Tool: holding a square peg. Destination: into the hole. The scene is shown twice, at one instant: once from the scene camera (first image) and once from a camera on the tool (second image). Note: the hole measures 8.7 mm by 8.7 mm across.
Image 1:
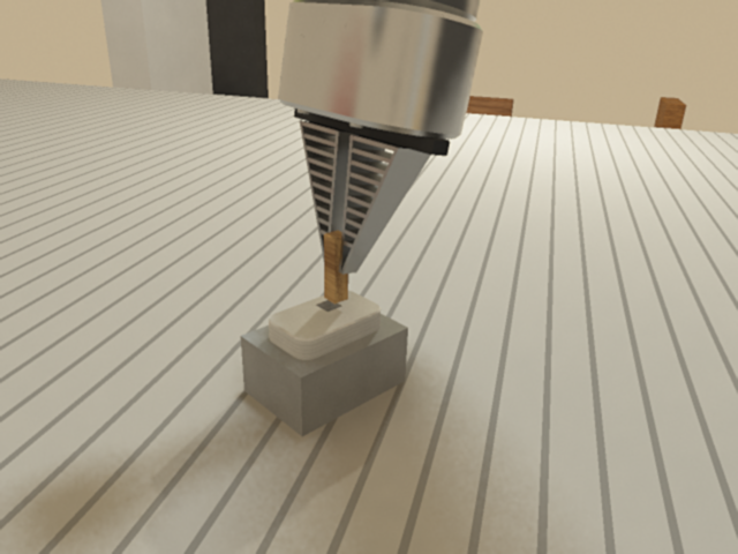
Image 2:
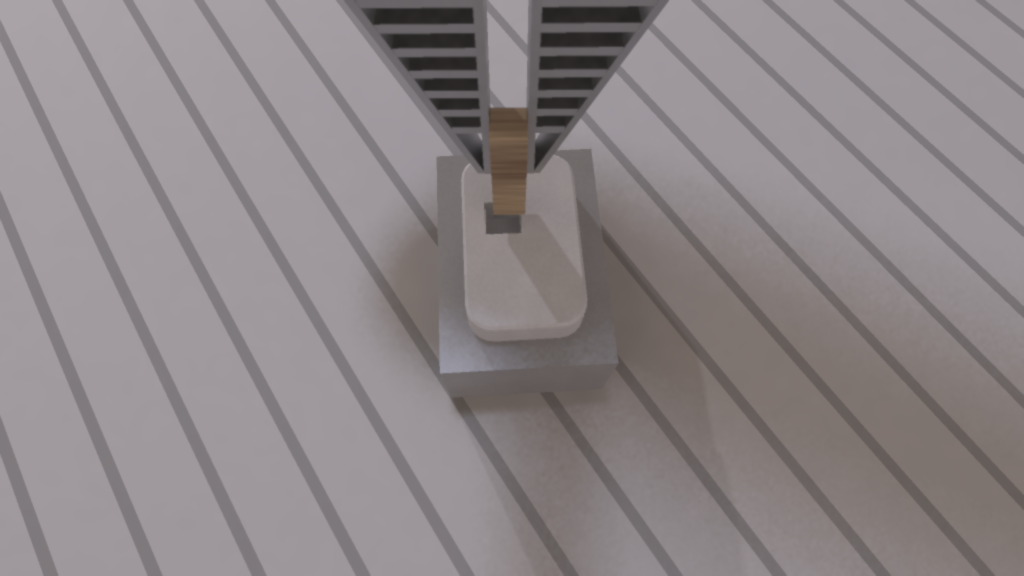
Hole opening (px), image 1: (329, 305)
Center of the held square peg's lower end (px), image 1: (336, 298)
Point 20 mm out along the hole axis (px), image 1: (329, 264)
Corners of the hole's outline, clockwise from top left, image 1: (315, 304), (330, 299), (342, 305), (327, 311)
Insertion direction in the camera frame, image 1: [-0.03, 0.91, 0.42]
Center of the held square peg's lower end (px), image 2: (509, 201)
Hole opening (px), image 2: (503, 217)
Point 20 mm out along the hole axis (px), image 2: (501, 173)
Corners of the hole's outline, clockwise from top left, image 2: (484, 203), (519, 201), (521, 232), (486, 234)
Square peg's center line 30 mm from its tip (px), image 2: (508, 125)
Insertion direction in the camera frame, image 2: [0.00, 0.37, 0.93]
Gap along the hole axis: 3.0 mm
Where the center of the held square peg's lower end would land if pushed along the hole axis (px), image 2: (509, 207)
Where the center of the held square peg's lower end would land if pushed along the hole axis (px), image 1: (336, 304)

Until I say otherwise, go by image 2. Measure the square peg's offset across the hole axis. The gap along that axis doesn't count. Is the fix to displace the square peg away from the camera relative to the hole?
No

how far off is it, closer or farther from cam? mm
farther, 2.9 mm

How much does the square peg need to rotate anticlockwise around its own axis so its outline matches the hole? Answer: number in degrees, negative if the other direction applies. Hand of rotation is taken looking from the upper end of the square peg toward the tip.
3

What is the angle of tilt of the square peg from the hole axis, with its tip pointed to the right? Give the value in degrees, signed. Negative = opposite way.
0
